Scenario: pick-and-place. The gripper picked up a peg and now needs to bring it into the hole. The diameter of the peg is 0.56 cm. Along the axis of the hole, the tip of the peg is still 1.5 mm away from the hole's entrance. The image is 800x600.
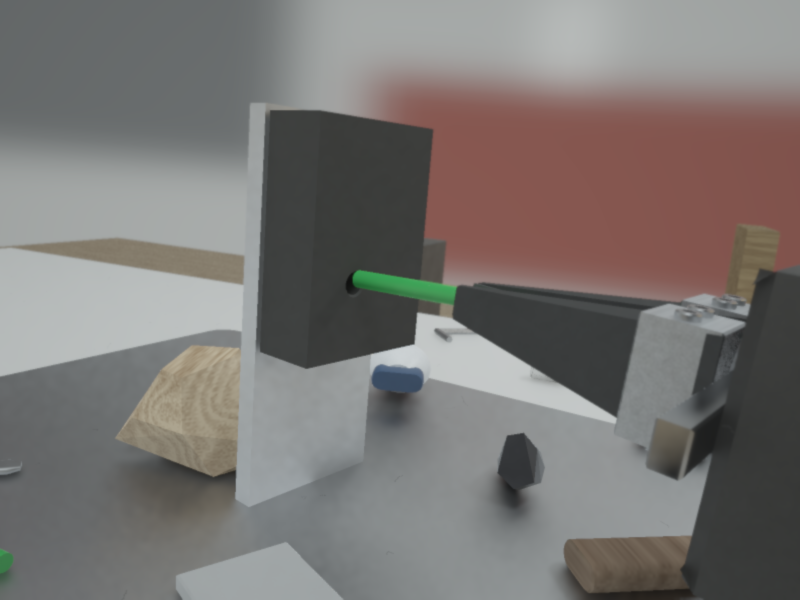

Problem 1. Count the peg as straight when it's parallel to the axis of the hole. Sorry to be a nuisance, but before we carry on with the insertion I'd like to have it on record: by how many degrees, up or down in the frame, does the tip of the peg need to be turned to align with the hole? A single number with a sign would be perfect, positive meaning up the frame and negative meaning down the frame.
+1.8°

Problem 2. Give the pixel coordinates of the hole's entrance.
(354,284)

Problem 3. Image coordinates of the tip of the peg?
(358,278)

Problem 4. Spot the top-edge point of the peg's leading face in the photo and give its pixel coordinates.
(360,270)

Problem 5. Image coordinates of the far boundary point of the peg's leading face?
(364,280)

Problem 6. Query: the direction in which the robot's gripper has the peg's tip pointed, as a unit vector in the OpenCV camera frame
[-0.76, -0.15, 0.64]

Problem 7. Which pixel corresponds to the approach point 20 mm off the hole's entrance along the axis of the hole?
(401,294)

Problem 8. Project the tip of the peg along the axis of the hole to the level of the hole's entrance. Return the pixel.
(355,278)

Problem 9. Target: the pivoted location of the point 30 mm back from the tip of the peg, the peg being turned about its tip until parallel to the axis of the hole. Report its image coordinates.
(430,295)
